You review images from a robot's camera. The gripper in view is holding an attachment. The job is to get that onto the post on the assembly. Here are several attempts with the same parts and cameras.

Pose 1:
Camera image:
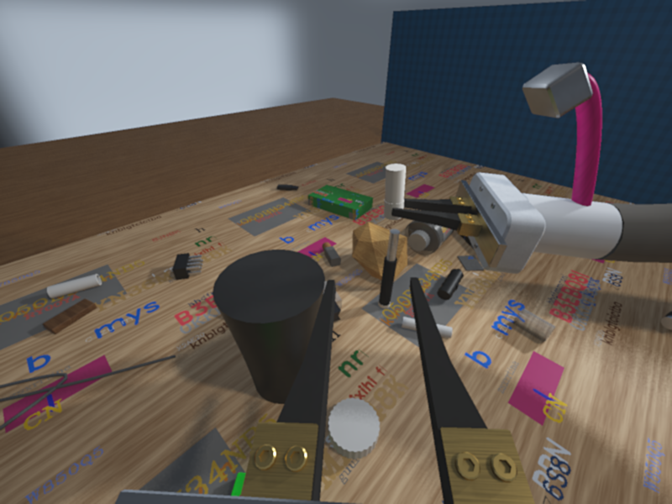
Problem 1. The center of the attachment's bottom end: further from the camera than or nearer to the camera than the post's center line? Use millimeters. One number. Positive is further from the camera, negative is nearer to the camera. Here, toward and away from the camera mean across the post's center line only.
1
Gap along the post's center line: 16 mm

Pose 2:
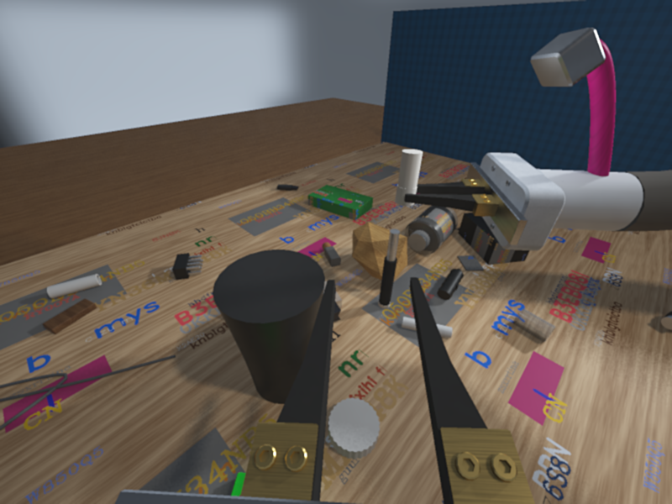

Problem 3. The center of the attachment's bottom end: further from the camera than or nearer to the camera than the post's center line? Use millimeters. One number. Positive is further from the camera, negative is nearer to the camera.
7
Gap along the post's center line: 27 mm

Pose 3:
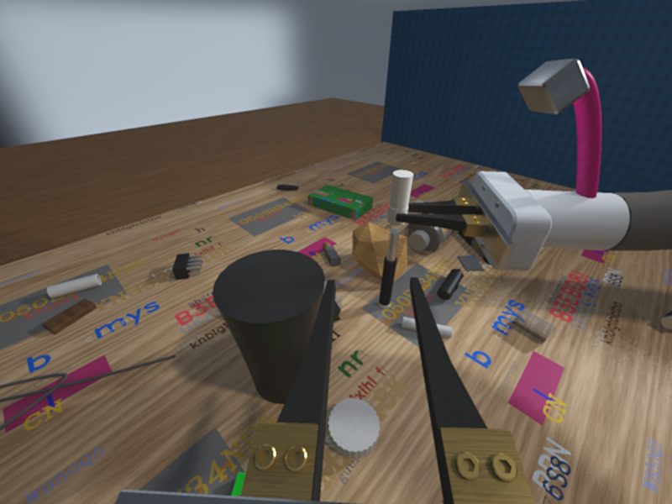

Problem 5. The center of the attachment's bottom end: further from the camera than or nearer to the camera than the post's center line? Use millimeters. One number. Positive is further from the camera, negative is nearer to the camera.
0
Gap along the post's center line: 11 mm

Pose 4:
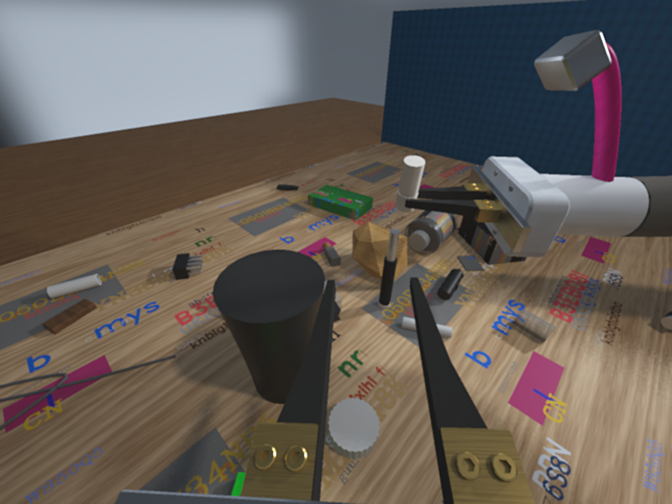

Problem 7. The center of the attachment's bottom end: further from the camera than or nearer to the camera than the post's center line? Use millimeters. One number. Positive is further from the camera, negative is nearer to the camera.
3
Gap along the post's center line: 26 mm

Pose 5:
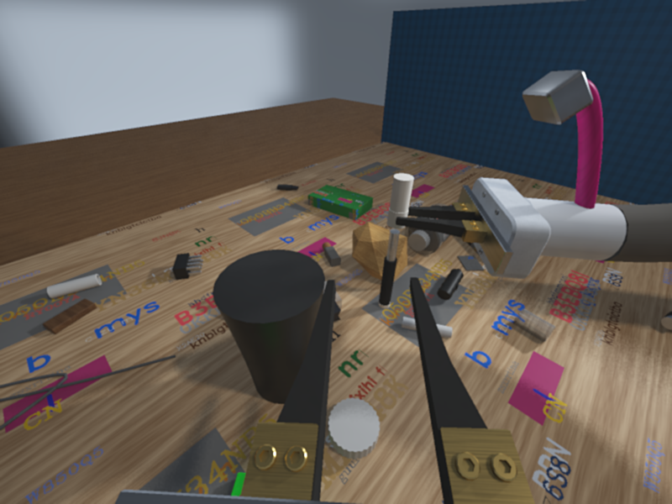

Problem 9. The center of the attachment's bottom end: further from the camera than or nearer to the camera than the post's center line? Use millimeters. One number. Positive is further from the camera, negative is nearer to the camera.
-2
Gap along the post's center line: 9 mm

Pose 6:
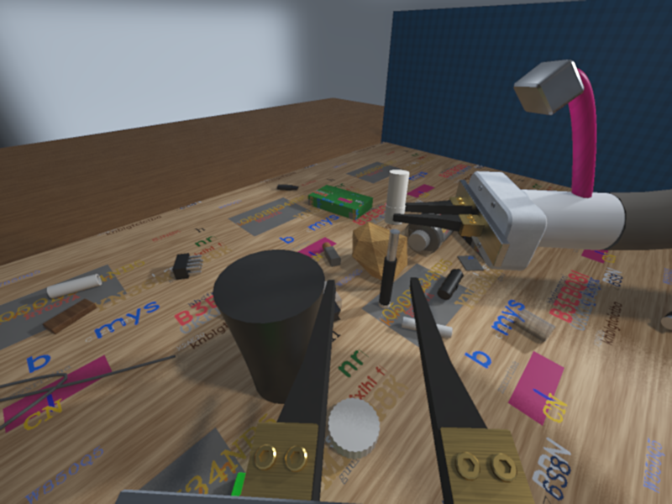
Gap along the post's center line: 11 mm

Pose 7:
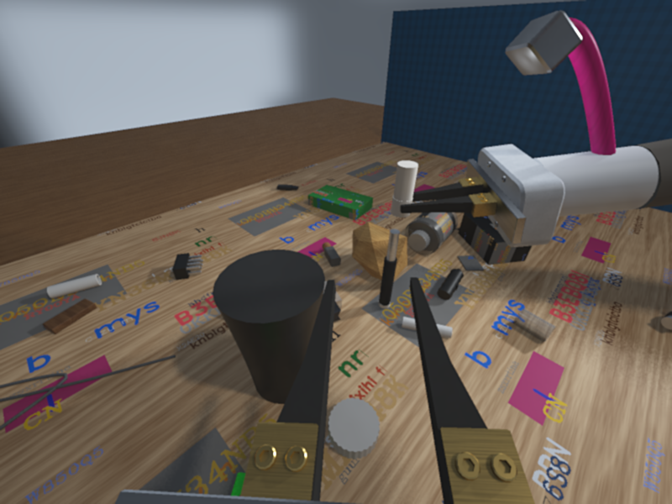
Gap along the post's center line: 20 mm

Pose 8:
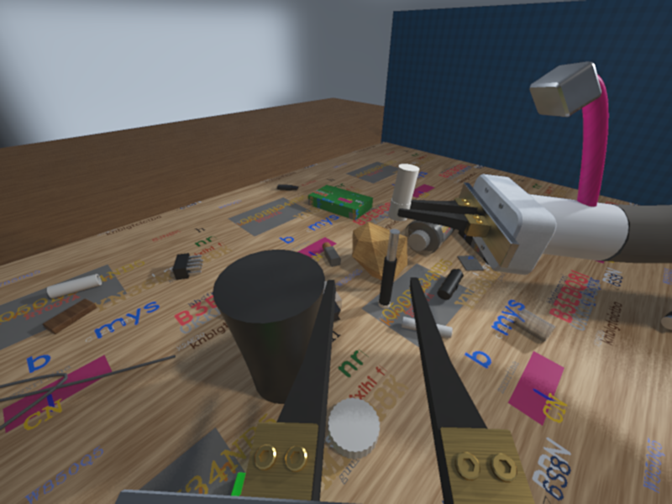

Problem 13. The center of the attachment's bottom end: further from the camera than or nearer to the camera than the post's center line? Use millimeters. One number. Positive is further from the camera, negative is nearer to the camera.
-4
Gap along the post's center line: 18 mm
